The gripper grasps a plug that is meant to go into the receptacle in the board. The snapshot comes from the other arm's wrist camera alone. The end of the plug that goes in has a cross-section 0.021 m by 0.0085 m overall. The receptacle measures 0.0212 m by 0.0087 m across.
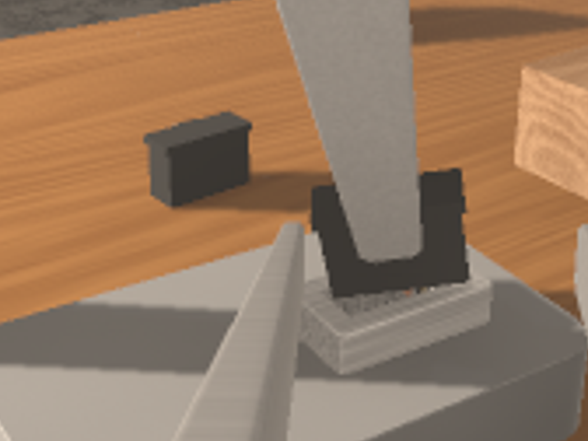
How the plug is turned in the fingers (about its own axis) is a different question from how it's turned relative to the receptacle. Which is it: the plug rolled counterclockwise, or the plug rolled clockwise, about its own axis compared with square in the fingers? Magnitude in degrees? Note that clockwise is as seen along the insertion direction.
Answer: 0.0°
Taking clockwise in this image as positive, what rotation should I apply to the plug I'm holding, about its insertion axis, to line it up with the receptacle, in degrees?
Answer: -33.7°
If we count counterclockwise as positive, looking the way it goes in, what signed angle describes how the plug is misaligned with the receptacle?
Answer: -33.7°
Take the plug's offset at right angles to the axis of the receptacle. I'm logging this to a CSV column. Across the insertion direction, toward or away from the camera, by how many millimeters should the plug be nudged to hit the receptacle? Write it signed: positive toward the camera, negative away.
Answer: -4
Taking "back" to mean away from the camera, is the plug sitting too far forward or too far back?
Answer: too far forward
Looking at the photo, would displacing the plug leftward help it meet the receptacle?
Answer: Yes
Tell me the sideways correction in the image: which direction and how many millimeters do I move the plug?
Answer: Left, 1 mm
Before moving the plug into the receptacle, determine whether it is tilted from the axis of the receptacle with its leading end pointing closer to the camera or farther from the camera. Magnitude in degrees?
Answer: 8.3° farther
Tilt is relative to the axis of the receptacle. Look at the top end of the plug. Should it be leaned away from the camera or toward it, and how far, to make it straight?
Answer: Away from the camera, 8.3 degrees
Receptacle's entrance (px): [391, 284]
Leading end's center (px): [400, 274]
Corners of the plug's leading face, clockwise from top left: [333, 265], [466, 248], [470, 283], [332, 300]
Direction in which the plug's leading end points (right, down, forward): [0.14, 0.82, 0.55]
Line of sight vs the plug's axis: 51.6°
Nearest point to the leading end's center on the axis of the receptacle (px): [392, 262]
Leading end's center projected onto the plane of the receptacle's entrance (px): [399, 297]
